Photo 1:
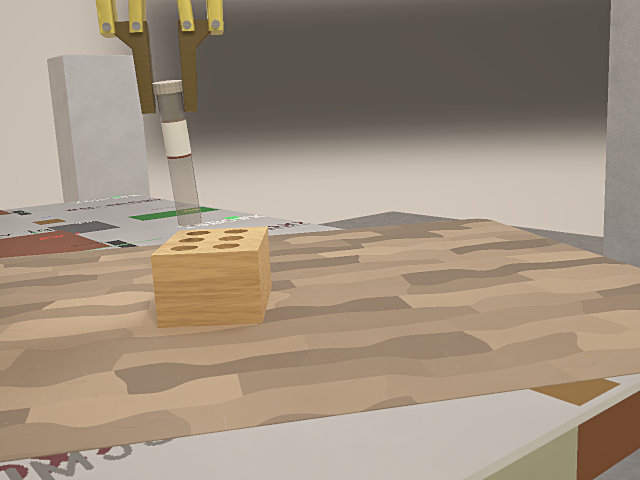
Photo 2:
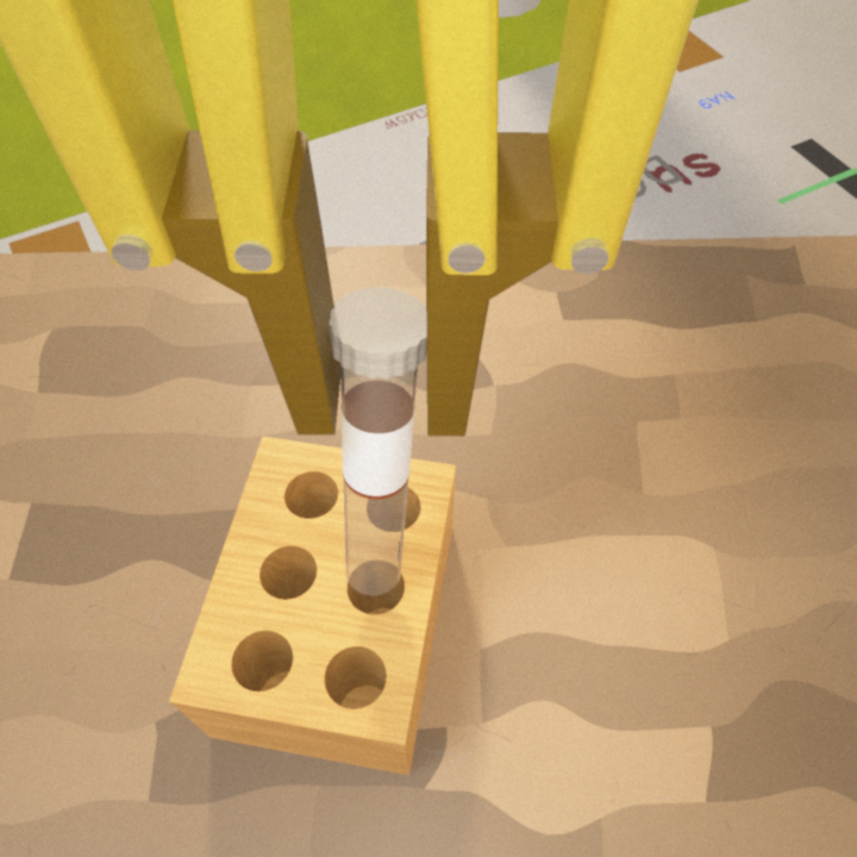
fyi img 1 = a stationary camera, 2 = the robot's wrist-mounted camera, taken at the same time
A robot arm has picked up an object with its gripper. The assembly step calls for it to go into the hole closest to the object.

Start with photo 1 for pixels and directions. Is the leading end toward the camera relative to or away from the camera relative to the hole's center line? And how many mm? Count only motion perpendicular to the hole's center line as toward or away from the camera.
Away, 0.3 mm
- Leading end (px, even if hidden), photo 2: (373, 572)
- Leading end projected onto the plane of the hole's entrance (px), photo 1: (191, 240)
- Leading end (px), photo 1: (190, 223)
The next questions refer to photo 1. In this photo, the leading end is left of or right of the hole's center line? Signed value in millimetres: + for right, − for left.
0.0
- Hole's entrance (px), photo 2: (375, 586)
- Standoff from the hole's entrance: 9.7 mm
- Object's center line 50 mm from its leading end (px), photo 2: (377, 441)
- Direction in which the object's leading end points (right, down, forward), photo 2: [-0.07, 0.65, 0.75]
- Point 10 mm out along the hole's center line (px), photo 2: (373, 571)
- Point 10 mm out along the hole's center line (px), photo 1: (190, 223)
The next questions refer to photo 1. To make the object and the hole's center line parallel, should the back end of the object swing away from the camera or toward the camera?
Away
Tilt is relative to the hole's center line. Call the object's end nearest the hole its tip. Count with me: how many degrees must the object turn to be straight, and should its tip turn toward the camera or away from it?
8 degrees, toward the camera.
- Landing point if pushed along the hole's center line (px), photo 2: (375, 587)
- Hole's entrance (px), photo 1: (191, 240)
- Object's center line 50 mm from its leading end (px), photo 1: (176, 138)
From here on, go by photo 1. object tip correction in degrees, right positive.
-4
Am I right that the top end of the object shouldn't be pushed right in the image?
No
